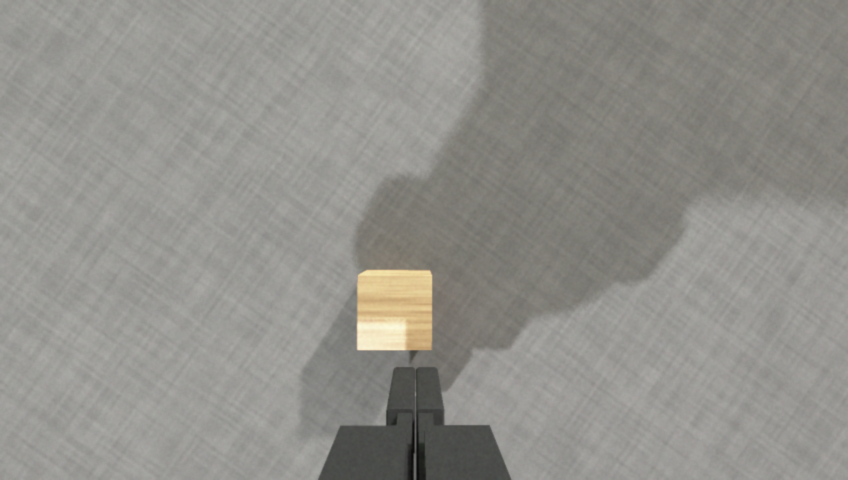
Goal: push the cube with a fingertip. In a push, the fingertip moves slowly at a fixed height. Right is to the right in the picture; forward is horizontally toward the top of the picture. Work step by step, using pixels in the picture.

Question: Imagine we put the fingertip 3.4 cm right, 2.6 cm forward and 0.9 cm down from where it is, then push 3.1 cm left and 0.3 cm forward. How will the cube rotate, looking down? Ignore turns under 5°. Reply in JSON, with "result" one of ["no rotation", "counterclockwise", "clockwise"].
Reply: Center of mass: (396, 306)
Path: (509, 317) to (422, 308)
The line of the push goes through the center of mass.
That leaves almost no lever to turn it.
Answer: {"result": "no rotation"}
